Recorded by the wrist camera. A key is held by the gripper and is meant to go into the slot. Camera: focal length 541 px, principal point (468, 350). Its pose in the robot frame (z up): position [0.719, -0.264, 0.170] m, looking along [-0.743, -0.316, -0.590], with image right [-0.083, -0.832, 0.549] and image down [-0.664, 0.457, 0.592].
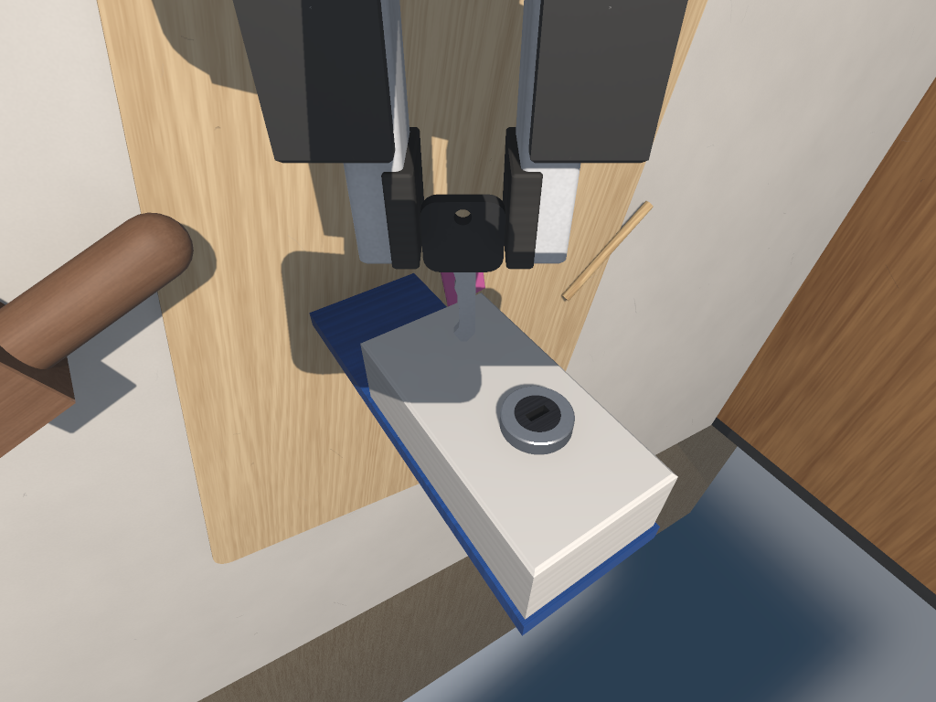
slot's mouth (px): (537, 413)
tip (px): (463, 338)
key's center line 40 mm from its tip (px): (462, 210)
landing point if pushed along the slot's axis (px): (464, 355)
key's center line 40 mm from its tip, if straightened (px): (463, 208)
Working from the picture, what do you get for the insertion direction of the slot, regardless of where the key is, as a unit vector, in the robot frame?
[-1.00, 0.10, 0.00]
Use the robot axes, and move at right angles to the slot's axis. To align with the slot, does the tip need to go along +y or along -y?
-y
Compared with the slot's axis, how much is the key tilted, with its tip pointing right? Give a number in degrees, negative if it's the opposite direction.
-0.1
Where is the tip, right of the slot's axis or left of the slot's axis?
left
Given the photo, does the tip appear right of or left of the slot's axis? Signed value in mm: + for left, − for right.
20.8
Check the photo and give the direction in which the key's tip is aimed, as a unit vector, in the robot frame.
[-1.00, 0.09, -0.01]
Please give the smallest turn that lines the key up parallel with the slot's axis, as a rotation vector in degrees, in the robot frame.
[0, 1, -1]
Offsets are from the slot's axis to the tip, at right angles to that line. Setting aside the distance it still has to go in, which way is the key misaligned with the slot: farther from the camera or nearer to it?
Farther
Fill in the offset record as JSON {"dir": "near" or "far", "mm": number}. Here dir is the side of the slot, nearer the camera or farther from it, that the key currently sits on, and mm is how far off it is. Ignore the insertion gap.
{"dir": "far", "mm": 19.0}
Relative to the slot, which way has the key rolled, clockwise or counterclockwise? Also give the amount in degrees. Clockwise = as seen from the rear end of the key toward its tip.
clockwise, 33.3°
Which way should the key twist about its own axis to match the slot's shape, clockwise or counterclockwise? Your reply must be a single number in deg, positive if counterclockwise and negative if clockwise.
33.3
